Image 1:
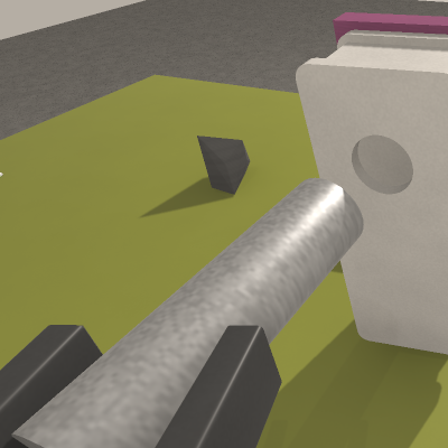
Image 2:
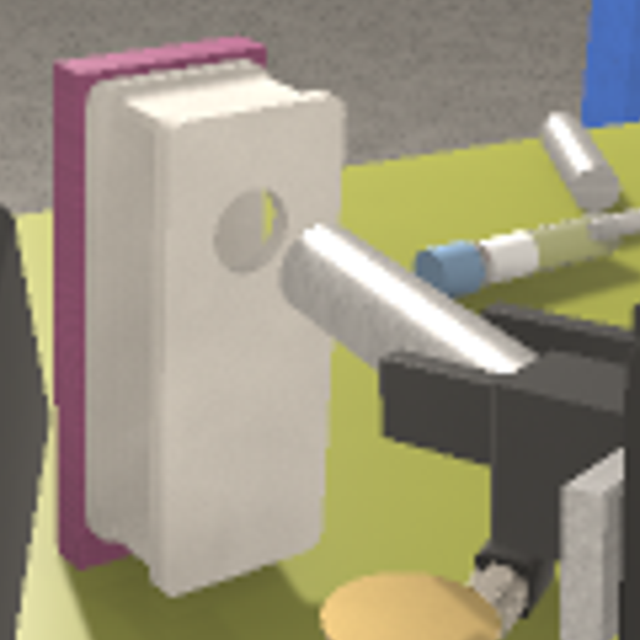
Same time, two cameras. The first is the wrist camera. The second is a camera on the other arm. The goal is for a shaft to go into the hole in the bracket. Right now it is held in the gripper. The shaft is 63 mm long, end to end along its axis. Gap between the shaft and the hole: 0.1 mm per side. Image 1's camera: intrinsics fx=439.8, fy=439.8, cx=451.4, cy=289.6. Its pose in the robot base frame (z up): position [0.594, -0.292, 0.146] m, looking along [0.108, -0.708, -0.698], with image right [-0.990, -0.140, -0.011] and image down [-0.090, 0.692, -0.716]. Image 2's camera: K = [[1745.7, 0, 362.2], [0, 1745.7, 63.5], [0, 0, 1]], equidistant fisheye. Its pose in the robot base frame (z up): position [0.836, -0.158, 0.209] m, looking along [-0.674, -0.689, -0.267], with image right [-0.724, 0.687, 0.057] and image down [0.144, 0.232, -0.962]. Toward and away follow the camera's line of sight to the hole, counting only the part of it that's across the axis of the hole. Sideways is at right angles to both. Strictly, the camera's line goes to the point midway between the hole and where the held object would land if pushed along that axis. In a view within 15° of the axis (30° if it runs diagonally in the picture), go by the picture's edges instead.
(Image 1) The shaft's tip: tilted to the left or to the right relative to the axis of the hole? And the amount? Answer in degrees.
Right, 6°
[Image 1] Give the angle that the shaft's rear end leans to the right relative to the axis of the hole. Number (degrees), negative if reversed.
-6
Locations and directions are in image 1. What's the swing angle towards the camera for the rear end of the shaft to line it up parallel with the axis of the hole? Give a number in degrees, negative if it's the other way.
+5
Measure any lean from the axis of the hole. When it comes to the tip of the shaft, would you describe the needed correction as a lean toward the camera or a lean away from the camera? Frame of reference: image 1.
Away
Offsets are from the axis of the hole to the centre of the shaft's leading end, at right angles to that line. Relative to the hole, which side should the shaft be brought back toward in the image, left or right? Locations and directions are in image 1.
Right
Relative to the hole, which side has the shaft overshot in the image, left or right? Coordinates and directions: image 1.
Left
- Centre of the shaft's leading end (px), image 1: [329, 212]
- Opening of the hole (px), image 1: [382, 166]
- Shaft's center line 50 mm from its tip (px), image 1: [154, 391]
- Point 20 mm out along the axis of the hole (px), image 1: [354, 206]
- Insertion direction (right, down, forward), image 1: [0.22, -0.68, 0.70]
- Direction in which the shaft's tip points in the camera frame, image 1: [0.35, -0.66, 0.66]
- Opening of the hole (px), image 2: [251, 231]
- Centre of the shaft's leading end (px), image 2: [321, 268]
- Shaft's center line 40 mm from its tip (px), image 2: [443, 356]
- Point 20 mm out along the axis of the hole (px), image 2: [313, 265]
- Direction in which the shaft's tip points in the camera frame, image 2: [-0.52, -0.26, 0.81]
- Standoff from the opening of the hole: 26 mm
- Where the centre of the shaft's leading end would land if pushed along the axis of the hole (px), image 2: [238, 224]
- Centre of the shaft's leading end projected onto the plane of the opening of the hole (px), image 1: [369, 157]
